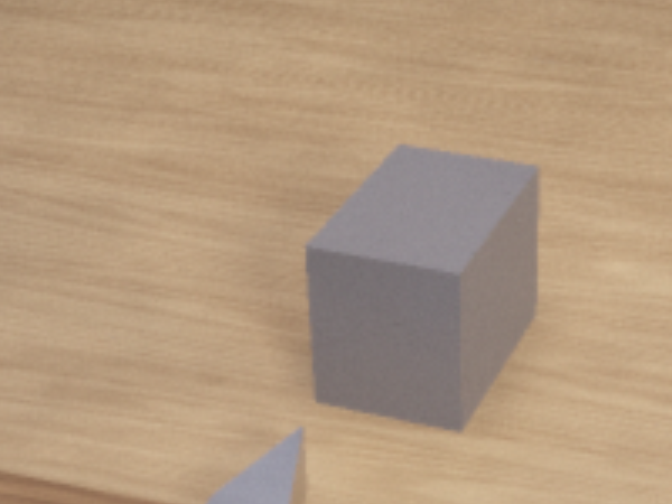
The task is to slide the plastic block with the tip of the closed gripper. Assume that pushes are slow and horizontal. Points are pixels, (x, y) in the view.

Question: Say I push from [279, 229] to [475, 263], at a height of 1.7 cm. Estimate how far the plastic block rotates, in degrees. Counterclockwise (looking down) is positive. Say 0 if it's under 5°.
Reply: -30
